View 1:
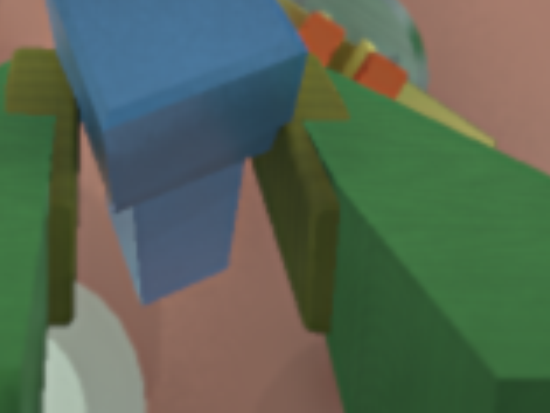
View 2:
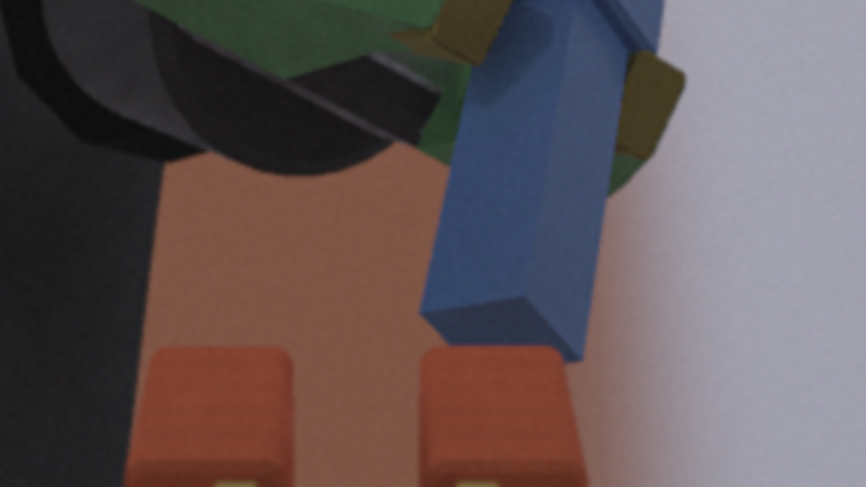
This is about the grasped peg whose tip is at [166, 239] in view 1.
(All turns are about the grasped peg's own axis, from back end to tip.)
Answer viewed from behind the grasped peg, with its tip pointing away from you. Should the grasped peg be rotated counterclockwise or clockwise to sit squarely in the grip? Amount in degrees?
clockwise, 20.6°

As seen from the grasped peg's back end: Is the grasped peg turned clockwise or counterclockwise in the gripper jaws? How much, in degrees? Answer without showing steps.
counterclockwise, 20.6°

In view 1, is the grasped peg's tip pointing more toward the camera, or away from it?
away
